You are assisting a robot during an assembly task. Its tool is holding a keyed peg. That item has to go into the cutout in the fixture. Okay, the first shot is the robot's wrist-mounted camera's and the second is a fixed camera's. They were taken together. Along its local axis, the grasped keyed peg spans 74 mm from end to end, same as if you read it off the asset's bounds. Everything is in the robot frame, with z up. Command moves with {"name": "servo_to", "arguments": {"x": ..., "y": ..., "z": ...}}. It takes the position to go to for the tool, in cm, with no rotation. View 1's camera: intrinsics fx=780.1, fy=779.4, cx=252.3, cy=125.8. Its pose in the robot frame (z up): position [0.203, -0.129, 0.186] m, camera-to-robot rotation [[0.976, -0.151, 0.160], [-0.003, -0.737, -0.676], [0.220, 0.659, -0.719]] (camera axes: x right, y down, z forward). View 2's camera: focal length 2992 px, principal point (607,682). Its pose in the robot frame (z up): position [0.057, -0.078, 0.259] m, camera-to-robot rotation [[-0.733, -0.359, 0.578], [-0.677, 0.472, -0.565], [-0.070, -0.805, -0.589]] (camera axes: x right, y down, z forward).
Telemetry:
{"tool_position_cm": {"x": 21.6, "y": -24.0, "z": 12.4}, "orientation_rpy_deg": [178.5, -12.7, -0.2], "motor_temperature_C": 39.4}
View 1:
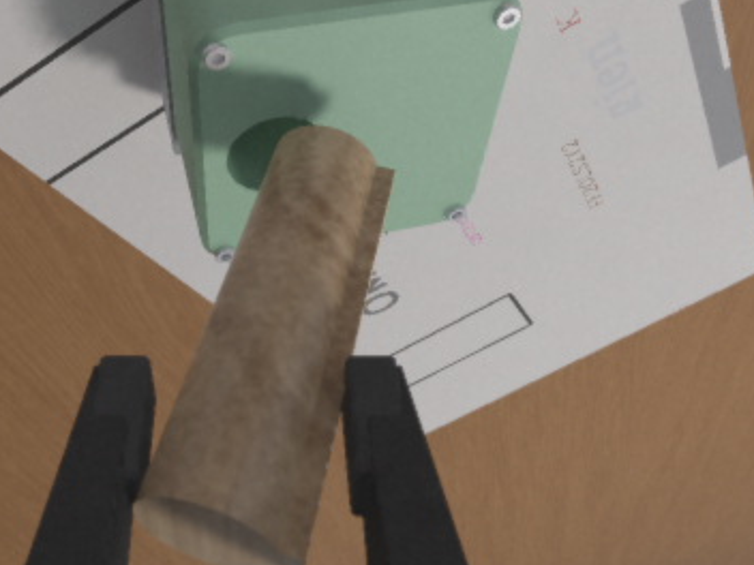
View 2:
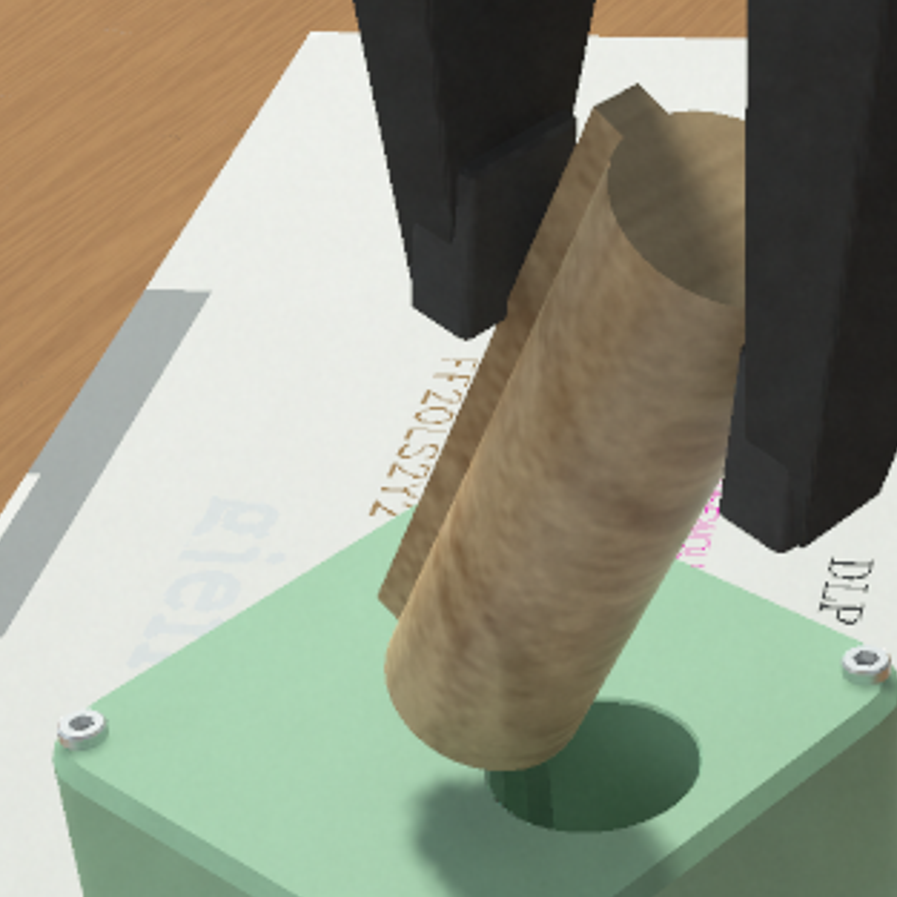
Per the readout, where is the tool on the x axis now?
21.6 cm
